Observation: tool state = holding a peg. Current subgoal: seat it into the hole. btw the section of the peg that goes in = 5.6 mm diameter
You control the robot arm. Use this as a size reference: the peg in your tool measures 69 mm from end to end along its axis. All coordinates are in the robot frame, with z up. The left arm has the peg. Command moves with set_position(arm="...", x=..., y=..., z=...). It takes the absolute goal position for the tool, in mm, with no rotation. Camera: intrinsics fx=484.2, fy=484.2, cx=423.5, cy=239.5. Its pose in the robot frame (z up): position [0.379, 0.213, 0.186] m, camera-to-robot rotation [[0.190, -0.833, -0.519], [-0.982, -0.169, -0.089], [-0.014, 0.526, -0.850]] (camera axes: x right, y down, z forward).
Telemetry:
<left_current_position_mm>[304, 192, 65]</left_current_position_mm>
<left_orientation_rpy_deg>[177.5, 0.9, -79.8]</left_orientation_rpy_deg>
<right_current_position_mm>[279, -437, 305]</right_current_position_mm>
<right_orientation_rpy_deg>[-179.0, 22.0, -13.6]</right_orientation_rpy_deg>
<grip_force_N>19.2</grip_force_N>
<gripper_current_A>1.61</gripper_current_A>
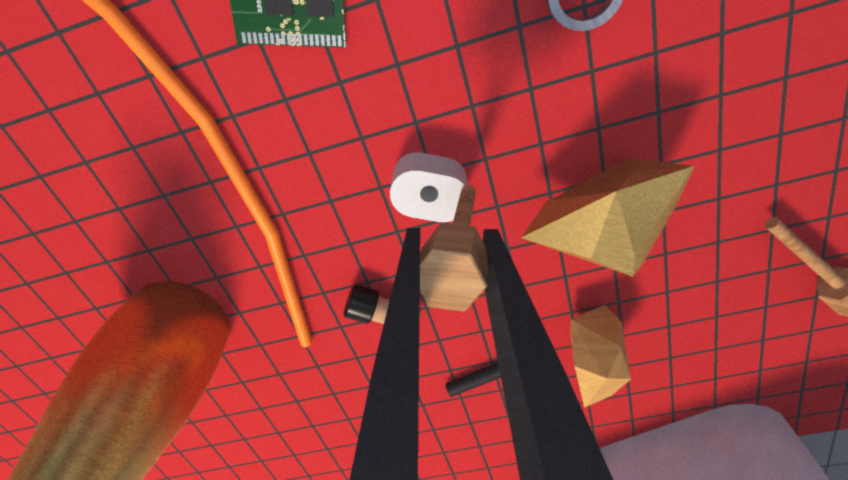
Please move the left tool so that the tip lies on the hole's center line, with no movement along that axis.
set_position(arm="left", x=299, y=206, z=65)
